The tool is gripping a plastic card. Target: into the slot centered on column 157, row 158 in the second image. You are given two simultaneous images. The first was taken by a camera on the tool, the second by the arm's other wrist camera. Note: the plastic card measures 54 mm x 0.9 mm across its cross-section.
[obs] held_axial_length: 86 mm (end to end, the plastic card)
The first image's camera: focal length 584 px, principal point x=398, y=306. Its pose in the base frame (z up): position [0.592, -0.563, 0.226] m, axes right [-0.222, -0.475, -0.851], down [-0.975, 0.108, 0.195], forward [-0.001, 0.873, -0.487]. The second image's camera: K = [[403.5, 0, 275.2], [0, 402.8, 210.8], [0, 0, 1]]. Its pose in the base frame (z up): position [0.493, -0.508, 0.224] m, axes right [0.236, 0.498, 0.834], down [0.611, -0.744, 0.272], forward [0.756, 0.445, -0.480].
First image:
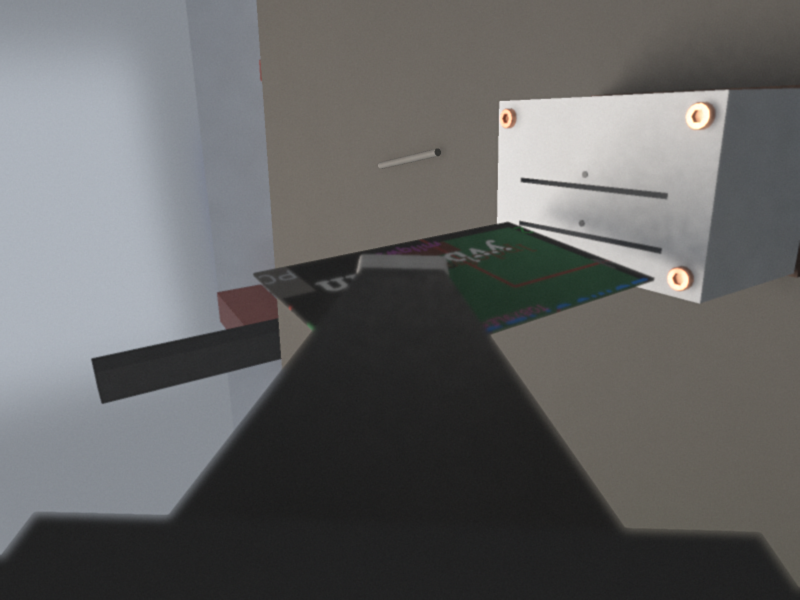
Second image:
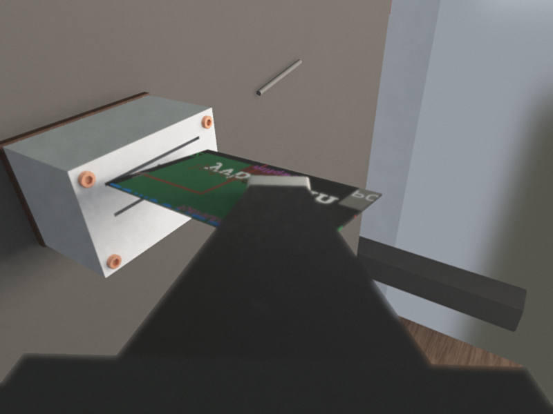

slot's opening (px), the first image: x=581, y=235
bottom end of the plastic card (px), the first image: x=572, y=247
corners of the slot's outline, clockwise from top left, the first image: x=520, y=220, x=659, y=247, x=659, y=253, x=520, y=225
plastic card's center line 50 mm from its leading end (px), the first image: x=433, y=282
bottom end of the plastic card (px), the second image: x=162, y=164
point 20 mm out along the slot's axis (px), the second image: x=190, y=168
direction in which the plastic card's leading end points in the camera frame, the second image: [-0.82, -0.27, 0.51]
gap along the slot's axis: 9 mm
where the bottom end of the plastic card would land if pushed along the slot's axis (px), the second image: x=147, y=160
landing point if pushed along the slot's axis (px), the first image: x=595, y=242

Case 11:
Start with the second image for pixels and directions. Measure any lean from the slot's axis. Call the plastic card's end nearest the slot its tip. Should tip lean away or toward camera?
toward

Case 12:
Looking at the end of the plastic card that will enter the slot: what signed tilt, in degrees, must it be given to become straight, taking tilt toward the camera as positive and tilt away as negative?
2°

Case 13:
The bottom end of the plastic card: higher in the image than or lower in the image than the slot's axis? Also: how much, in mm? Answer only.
lower, 2 mm

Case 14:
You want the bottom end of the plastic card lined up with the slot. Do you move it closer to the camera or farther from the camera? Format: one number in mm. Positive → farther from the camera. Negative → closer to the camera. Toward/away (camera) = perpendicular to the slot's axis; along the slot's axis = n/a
5

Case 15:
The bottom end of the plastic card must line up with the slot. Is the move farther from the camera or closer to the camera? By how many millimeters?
farther, 5 mm

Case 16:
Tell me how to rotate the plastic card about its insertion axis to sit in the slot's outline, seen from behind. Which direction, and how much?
Counterclockwise, 8 degrees

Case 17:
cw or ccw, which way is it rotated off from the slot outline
cw

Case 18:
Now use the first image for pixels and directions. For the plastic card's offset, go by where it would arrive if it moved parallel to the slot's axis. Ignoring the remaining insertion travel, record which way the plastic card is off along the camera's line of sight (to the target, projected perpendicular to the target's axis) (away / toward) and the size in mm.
Toward, 5 mm

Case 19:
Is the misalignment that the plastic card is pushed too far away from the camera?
No

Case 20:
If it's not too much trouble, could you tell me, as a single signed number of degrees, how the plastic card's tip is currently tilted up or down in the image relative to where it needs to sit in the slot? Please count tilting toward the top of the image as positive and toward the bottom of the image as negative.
+2°

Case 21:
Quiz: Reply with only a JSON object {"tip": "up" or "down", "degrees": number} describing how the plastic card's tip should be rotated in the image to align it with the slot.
{"tip": "down", "degrees": 2}
